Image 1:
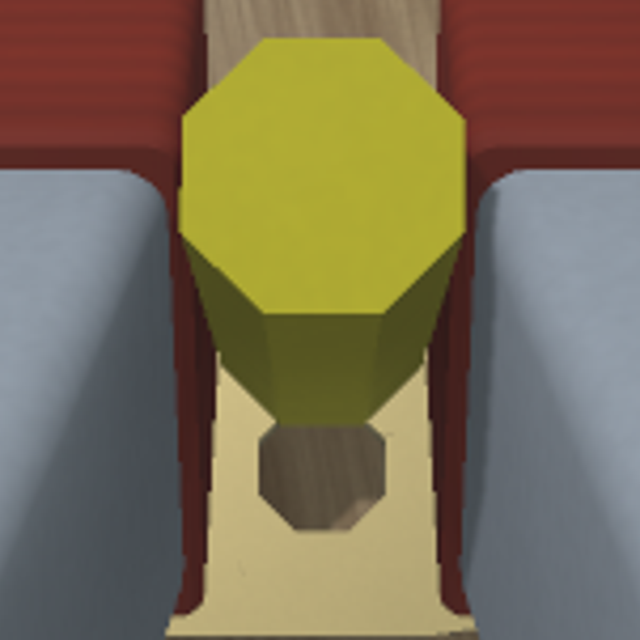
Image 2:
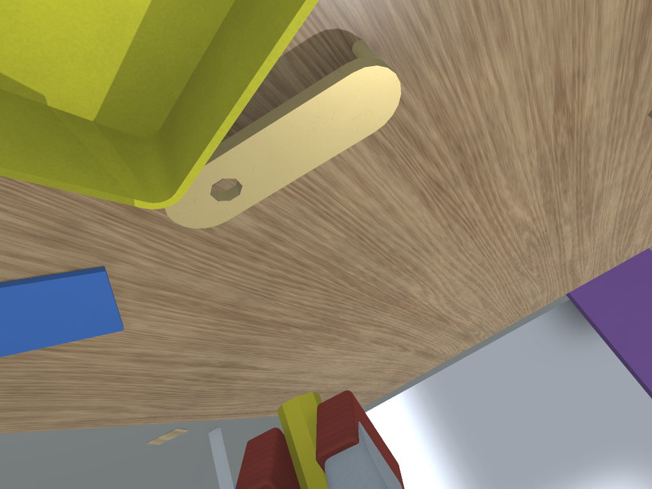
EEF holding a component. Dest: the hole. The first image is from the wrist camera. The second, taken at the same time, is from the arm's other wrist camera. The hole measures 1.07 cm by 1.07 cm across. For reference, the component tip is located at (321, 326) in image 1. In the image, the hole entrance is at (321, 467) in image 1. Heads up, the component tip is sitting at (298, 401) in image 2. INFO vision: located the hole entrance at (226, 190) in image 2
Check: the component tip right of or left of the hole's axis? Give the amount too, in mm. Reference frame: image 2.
0.0 mm

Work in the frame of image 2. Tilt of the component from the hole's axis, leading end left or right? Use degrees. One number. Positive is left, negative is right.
0

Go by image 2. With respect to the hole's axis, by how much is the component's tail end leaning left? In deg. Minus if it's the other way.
0

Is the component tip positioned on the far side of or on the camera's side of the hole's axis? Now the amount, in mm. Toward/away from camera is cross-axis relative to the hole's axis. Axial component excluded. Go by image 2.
0.1 mm to the camera's side

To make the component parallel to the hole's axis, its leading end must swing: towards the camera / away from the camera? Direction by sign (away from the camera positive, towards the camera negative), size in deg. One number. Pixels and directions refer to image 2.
0

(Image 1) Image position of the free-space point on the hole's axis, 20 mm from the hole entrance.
(321, 441)

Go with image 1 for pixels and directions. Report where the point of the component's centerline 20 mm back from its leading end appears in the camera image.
(322, 254)

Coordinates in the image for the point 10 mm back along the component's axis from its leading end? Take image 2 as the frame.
(312, 443)

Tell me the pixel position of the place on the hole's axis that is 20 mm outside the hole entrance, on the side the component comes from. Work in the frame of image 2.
(241, 233)

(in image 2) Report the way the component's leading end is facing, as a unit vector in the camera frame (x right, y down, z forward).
[-0.36, -0.76, 0.53]

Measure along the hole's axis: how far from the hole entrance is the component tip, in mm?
75.9 mm

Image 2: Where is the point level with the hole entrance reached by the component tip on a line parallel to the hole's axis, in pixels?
(226, 190)

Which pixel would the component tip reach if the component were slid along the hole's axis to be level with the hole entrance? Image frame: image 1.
(321, 468)
